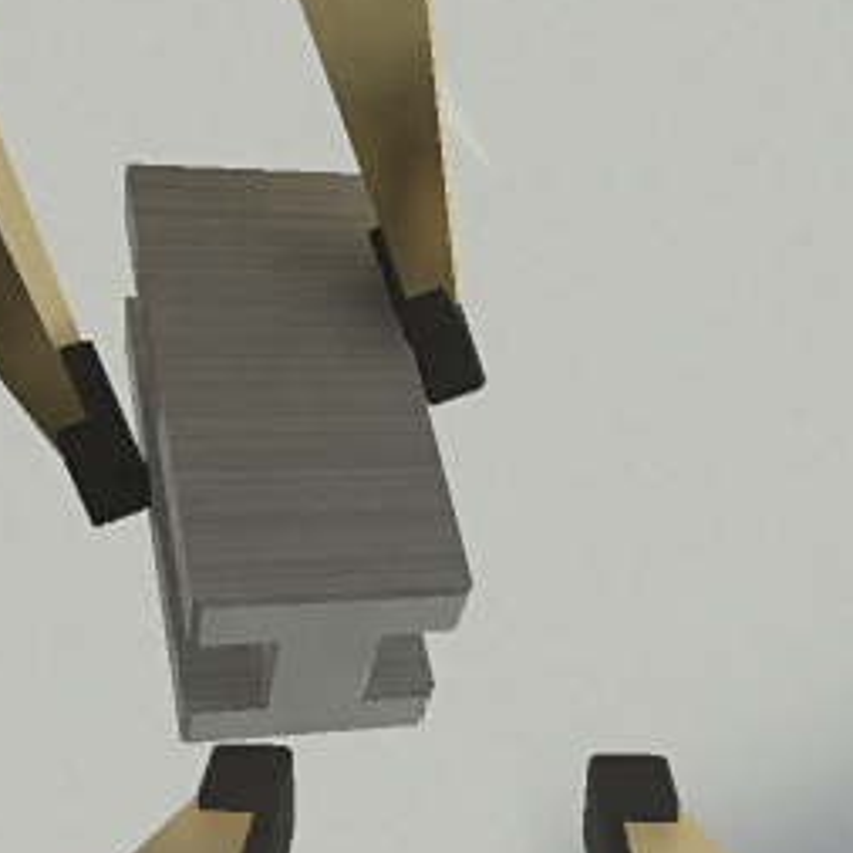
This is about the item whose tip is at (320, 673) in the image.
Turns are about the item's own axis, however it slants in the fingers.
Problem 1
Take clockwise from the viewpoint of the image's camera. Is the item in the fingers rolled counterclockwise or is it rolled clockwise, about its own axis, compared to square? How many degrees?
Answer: clockwise, 28.5 degrees
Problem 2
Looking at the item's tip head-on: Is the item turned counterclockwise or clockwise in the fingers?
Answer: clockwise
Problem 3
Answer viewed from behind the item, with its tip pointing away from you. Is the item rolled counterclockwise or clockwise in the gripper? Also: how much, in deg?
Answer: counterclockwise, 28.5 degrees
